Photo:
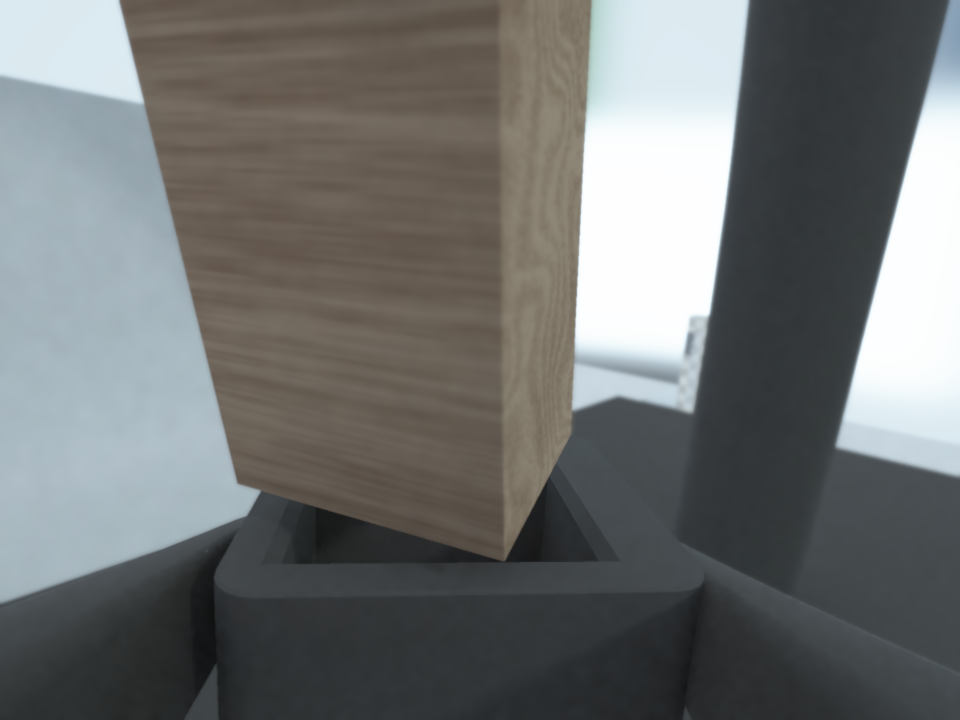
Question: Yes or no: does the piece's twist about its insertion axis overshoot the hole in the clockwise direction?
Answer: Yes
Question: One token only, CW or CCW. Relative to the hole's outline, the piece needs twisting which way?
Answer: CCW
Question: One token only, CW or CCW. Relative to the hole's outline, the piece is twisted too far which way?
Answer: CW
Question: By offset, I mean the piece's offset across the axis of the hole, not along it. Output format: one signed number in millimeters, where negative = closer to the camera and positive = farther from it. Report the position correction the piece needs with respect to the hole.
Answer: 5.2
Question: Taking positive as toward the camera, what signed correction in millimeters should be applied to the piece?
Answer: -5.2 mm
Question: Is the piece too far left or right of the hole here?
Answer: left
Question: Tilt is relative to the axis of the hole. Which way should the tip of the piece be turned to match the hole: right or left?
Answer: Left
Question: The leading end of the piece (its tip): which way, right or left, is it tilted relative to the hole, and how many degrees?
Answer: Right, 6°
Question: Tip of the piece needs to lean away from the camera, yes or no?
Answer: No
